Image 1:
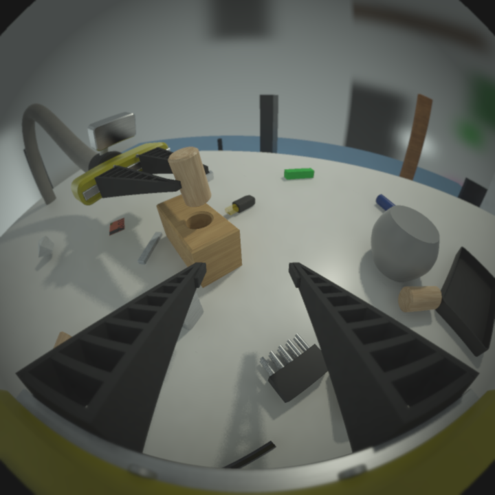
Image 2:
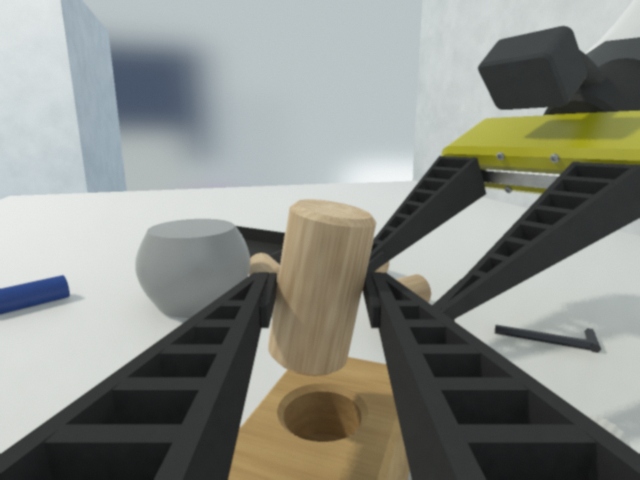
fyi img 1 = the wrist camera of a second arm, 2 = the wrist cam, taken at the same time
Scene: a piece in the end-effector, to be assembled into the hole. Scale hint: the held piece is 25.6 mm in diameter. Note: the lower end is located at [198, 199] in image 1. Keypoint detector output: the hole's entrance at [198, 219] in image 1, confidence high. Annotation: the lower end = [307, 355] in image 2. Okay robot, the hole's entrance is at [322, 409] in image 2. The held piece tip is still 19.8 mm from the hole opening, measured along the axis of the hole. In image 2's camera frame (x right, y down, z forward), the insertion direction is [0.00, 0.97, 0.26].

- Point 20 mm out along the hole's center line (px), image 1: [194, 201]
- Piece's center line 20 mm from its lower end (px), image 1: [192, 181]
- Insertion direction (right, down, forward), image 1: [0.03, 0.73, 0.69]
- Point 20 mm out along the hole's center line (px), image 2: [322, 355]
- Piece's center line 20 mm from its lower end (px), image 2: [317, 298]
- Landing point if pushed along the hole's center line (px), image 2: [307, 409]
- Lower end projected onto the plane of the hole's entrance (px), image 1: [201, 217]
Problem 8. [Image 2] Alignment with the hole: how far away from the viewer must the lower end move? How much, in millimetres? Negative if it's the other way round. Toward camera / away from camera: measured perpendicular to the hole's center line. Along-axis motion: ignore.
-0.3
